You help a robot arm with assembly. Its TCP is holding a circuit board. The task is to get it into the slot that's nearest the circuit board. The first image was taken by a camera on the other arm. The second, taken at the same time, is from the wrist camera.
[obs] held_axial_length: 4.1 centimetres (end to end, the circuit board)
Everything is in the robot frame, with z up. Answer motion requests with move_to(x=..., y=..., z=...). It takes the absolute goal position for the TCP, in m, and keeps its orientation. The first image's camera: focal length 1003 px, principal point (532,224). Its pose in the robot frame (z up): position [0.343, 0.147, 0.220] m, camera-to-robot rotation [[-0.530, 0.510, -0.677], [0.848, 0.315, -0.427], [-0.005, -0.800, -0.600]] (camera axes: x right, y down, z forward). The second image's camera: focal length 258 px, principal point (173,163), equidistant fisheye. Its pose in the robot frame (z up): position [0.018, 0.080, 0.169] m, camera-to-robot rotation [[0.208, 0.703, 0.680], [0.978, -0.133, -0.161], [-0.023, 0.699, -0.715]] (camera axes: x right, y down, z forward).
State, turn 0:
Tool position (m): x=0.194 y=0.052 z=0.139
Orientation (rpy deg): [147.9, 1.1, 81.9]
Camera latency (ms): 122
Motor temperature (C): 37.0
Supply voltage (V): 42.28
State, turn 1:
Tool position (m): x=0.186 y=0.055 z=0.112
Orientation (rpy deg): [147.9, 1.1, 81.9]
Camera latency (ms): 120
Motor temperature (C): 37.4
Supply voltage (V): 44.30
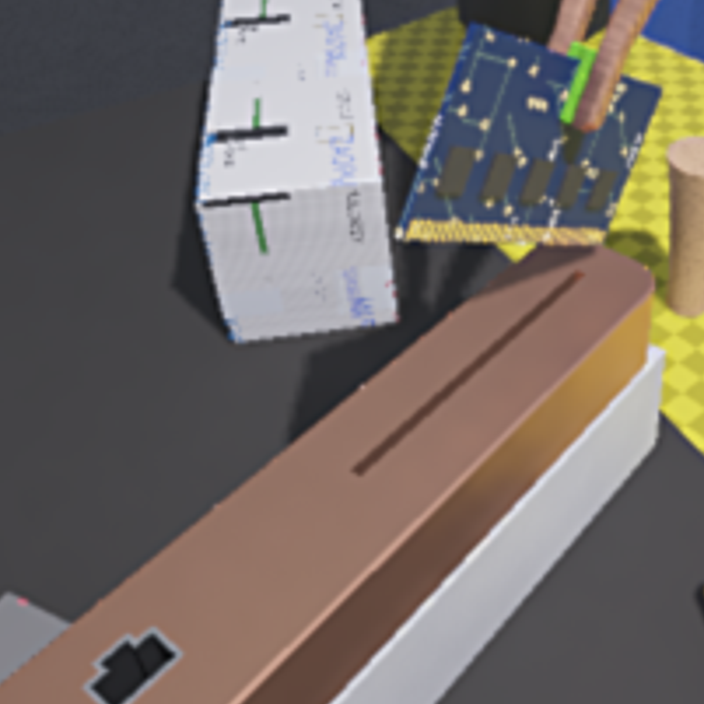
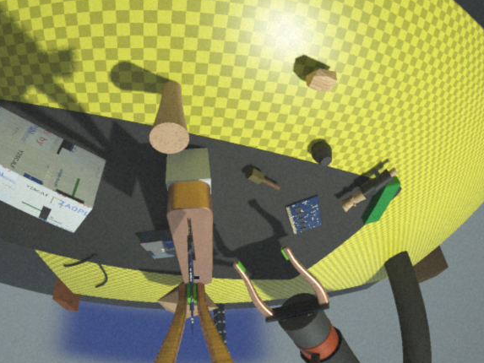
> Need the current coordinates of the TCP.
x=0.186 y=0.055 z=0.112
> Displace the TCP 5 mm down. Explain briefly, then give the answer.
Now at x=0.186 y=0.055 z=0.112
Move by x=0.000 y=0.000 z=-0.005
x: 0.186 + 0.000 = 0.186
y: 0.055 + 0.000 = 0.055
z: 0.112 - 0.005 = 0.107
Answer: move_to(x=0.186, y=0.055, z=0.107)
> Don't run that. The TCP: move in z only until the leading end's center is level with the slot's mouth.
move_to(x=0.186, y=0.055, z=0.087)
